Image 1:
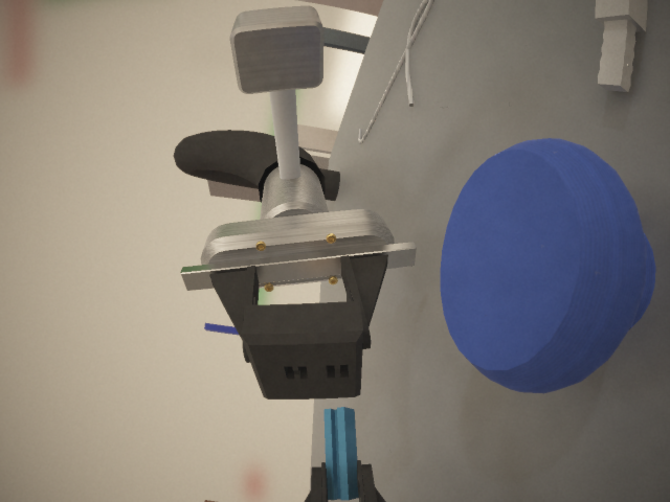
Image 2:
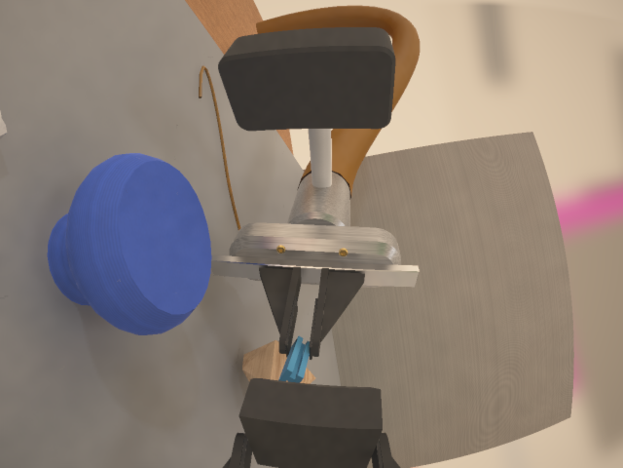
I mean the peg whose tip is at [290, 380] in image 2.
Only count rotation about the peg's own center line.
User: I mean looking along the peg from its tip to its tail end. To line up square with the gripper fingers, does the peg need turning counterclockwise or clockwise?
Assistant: counterclockwise
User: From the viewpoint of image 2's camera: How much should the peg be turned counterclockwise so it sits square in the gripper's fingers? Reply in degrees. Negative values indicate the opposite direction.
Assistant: +29
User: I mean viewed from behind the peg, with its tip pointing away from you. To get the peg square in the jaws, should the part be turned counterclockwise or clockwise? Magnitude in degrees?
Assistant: 29 degrees clockwise
